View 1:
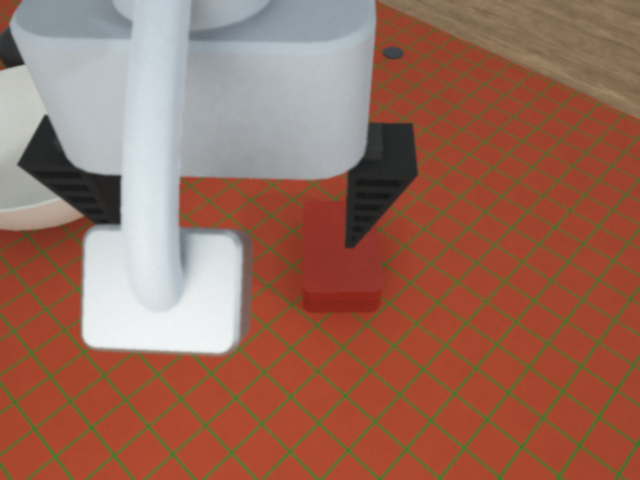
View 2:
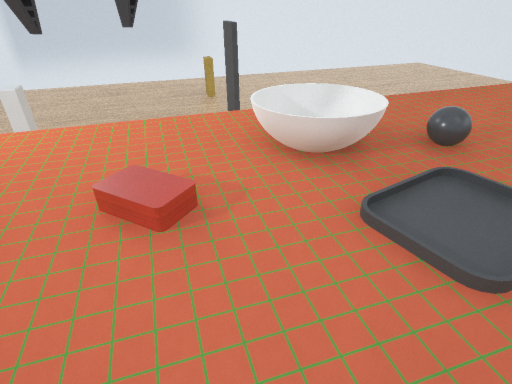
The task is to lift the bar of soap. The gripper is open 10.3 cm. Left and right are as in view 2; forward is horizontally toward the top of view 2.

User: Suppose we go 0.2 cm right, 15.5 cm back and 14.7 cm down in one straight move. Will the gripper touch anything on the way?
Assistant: Yes
